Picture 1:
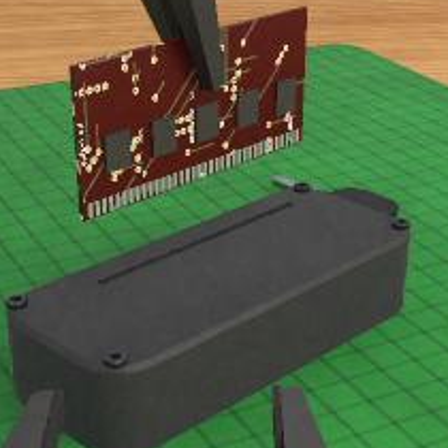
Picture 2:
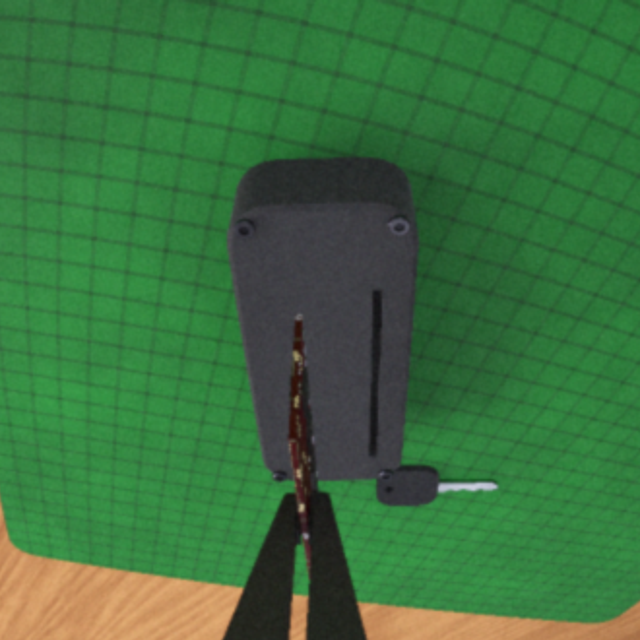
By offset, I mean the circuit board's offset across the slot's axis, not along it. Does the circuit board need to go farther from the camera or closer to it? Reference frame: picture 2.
Farther from the camera, by 18.5 mm.

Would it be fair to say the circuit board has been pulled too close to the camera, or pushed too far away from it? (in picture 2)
pulled

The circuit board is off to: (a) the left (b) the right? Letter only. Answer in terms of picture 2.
a

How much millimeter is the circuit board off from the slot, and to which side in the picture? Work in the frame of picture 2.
18.9 mm to the left

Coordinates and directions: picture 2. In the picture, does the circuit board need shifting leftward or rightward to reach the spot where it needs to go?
It needs shifting rightward.
